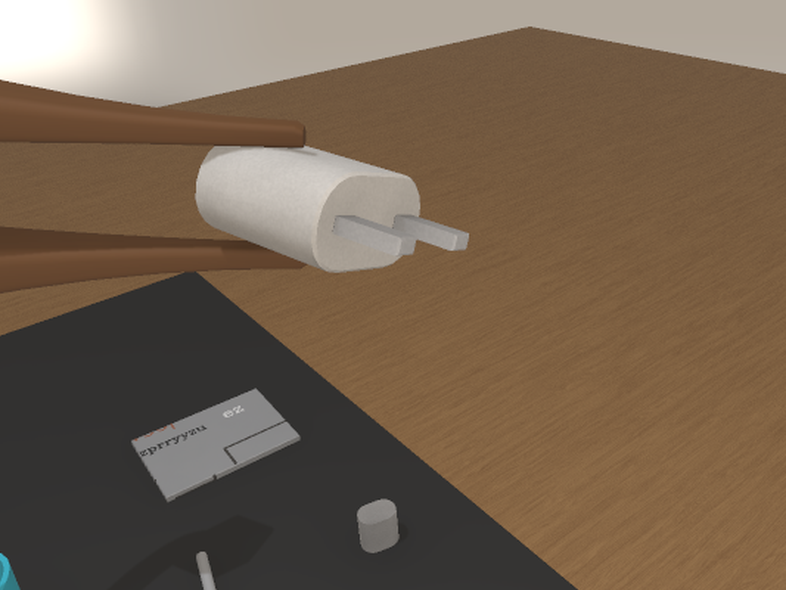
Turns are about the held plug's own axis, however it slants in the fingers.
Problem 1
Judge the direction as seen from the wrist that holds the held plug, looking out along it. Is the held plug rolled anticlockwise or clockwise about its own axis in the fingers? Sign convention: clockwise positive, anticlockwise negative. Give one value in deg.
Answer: -17.7
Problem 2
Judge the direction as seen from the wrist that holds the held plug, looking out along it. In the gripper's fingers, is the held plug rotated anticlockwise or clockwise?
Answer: anticlockwise
